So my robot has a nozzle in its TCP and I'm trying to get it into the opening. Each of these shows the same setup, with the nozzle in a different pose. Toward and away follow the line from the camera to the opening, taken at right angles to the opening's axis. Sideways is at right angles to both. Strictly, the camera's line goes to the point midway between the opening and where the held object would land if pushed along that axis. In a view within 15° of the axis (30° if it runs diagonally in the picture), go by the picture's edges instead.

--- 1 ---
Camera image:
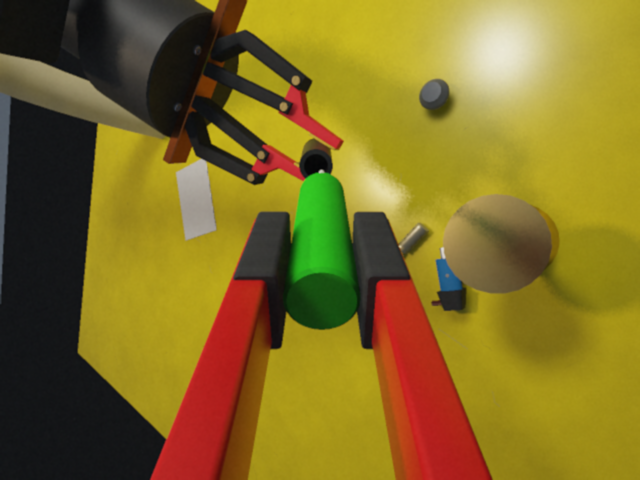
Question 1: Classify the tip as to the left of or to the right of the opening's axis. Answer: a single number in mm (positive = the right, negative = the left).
3.0
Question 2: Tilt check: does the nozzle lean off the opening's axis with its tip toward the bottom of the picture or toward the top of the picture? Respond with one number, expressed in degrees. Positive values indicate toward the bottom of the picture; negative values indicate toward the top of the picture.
-3
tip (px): [321, 172]

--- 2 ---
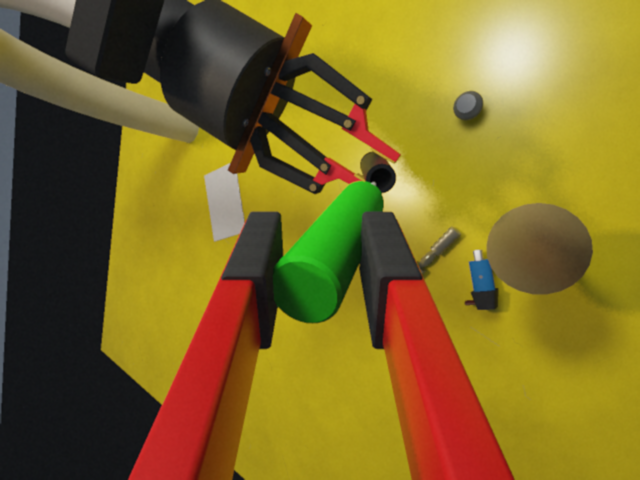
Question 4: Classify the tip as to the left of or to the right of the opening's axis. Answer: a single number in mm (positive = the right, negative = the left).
-4.7
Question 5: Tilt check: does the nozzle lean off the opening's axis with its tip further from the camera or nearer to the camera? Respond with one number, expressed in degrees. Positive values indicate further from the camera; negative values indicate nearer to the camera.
10
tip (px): [373, 184]

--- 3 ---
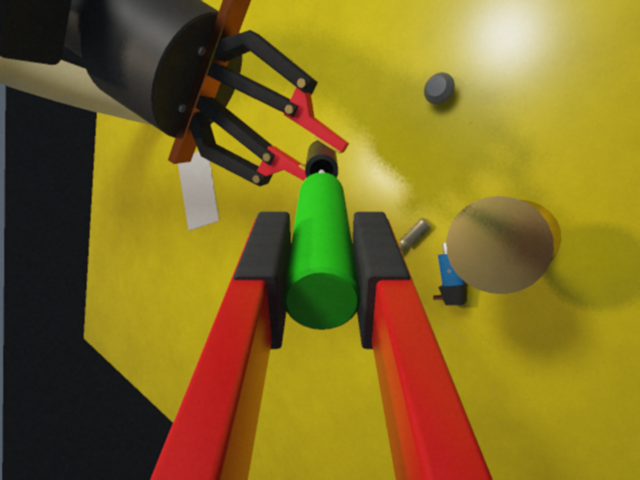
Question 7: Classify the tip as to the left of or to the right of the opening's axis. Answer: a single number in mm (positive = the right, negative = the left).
0.0
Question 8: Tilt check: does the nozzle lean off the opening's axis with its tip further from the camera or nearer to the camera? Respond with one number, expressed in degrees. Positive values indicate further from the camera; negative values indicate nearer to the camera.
0
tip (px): [321, 172]

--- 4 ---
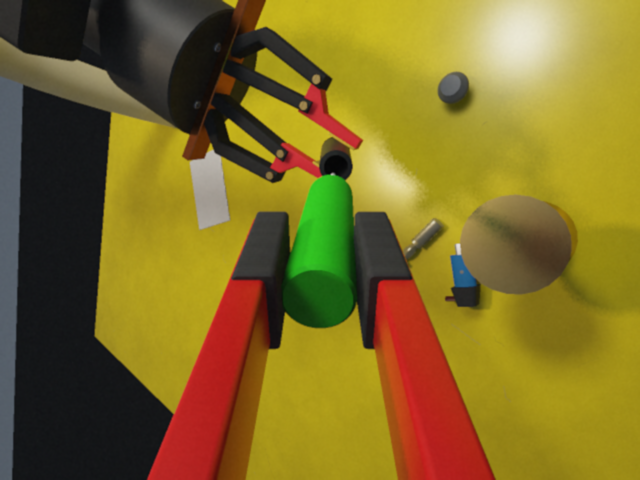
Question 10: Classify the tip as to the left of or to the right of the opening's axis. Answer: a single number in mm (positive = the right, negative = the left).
-1.6
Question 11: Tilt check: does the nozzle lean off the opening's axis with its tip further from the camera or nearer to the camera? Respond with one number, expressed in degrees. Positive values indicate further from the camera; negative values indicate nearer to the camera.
1
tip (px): [333, 175]

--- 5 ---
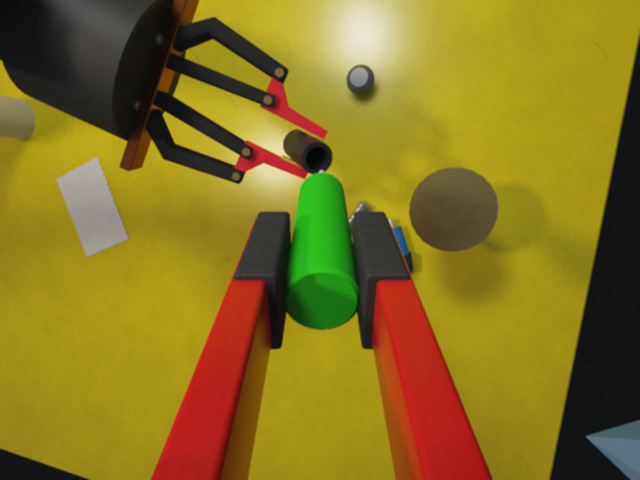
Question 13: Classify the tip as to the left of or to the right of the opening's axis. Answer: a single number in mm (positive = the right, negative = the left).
-0.5
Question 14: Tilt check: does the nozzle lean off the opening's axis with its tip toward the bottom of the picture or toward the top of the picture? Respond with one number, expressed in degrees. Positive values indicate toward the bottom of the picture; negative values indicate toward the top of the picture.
0
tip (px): [321, 172]
